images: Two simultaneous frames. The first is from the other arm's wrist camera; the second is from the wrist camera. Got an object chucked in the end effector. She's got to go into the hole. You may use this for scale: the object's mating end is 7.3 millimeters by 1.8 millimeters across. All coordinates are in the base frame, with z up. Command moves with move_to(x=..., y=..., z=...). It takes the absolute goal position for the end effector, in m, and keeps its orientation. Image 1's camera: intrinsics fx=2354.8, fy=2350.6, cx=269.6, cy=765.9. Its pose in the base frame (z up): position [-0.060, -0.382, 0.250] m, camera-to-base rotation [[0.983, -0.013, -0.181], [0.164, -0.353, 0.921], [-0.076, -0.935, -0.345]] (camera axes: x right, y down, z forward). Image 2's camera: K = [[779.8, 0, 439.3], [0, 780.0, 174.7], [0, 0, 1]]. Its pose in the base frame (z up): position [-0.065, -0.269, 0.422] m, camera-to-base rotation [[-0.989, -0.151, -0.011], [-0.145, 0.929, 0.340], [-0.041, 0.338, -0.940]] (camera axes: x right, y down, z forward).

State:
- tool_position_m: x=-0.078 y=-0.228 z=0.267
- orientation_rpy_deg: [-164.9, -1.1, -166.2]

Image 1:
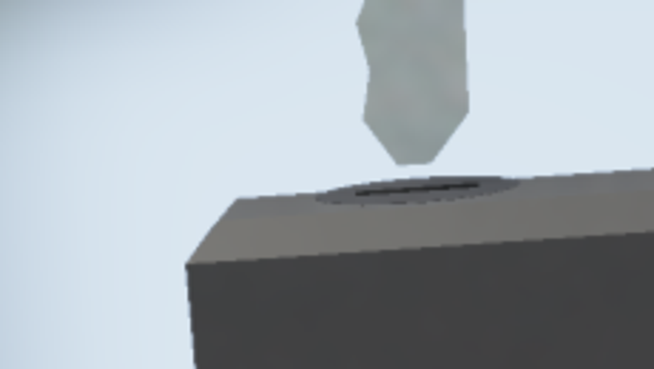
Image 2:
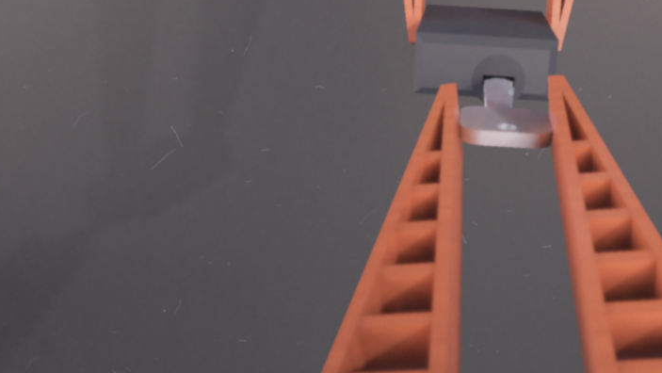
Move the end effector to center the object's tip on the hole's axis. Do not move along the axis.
move_to(x=-0.078, y=-0.228, z=0.267)
